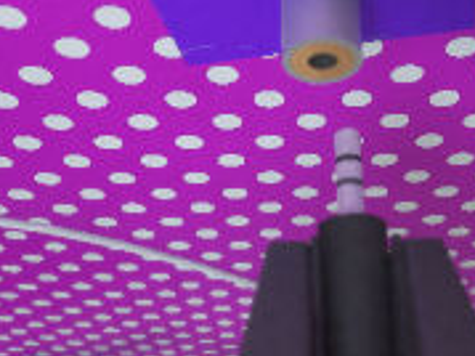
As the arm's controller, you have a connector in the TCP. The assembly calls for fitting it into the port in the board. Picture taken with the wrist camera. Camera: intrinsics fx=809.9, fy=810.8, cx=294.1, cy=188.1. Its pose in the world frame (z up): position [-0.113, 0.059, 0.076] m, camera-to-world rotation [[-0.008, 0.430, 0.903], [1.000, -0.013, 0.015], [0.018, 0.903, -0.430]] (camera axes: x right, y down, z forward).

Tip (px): (347,132)
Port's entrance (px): (322,61)
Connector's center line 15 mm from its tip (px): (352,233)
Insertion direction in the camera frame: [-0.02, -0.90, 0.43]
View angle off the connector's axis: 61 deg
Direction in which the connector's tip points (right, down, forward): [-0.02, -0.90, 0.43]
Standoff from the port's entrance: 10 mm
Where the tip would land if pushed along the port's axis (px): (344,72)
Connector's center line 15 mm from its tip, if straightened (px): (352,233)
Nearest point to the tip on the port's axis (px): (325,122)
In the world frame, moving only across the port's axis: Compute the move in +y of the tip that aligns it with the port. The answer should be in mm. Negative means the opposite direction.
-3
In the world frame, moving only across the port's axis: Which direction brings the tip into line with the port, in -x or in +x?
-x
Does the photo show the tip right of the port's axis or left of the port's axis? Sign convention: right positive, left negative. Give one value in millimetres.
3
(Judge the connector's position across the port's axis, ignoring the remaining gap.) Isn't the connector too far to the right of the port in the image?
Yes
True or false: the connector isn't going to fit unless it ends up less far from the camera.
True
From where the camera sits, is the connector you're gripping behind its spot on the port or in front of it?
Behind
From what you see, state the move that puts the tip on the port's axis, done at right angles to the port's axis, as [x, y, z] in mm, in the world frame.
[-2.7, -3.1, 0.0]
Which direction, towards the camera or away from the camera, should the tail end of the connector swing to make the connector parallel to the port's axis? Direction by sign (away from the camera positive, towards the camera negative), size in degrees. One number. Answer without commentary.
0
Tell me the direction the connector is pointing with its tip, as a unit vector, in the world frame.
[0.00, 0.00, -1.00]
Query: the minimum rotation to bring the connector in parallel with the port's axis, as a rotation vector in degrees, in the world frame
[0, 0, 0]
